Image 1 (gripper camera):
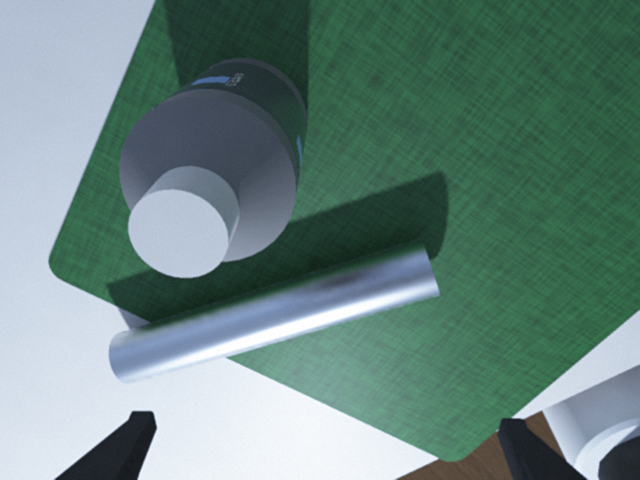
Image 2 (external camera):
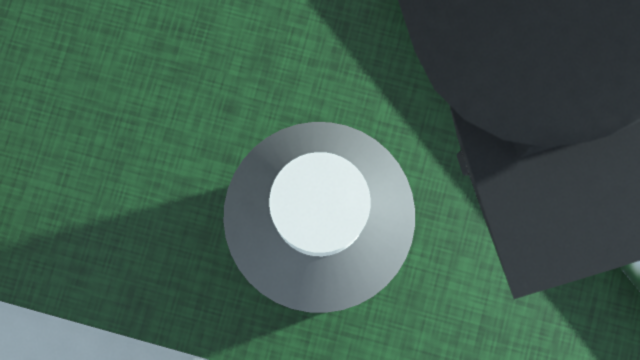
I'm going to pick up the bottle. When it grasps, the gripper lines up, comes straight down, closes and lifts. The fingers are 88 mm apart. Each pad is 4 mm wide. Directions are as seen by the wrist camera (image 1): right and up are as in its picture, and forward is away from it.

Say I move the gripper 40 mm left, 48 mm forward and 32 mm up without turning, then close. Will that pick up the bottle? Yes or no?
No

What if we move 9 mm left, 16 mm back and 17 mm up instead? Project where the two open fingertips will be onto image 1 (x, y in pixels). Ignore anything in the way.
(91, 372) and (484, 379)
